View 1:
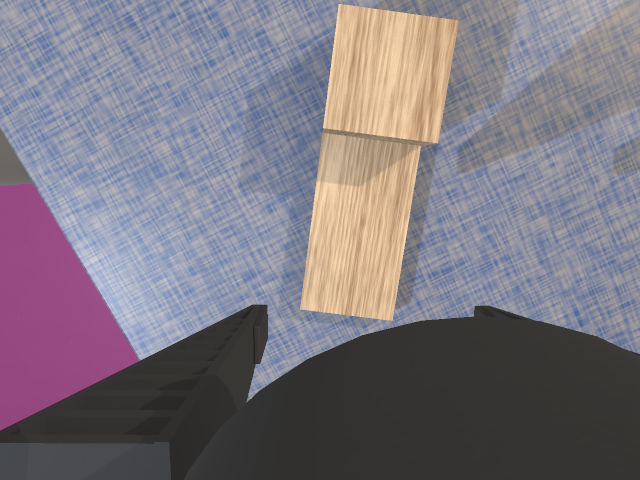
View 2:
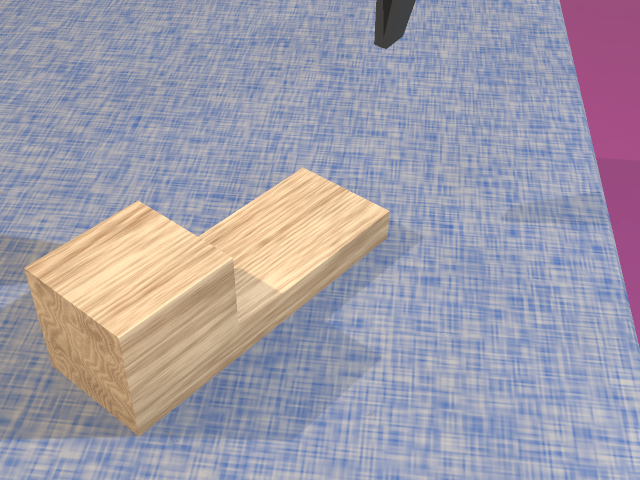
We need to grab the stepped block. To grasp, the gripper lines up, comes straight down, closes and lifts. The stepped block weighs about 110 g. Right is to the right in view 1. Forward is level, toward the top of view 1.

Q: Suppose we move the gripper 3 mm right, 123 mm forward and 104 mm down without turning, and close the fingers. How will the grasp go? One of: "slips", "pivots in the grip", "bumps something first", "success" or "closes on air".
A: slips
